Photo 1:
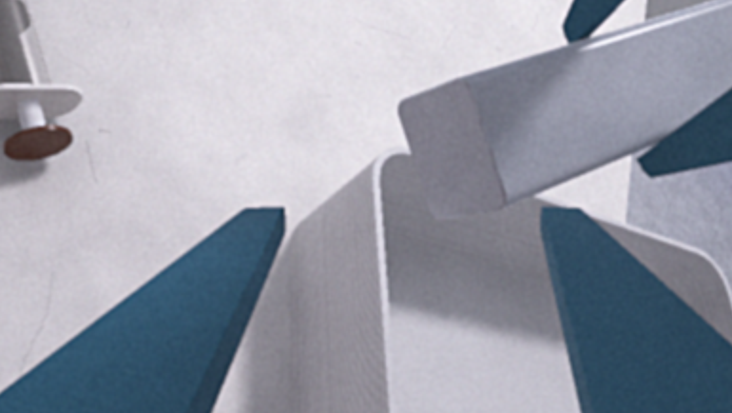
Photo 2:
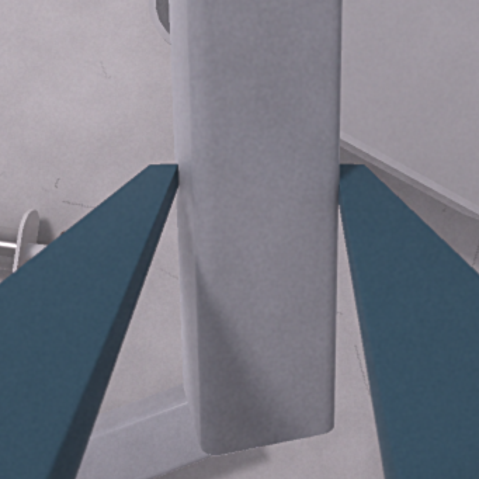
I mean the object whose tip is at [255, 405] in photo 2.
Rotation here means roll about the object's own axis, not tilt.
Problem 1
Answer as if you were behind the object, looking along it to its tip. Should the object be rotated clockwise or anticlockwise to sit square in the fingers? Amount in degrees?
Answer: 17 degrees clockwise
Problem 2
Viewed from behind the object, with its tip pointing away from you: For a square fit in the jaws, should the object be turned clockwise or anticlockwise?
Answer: clockwise
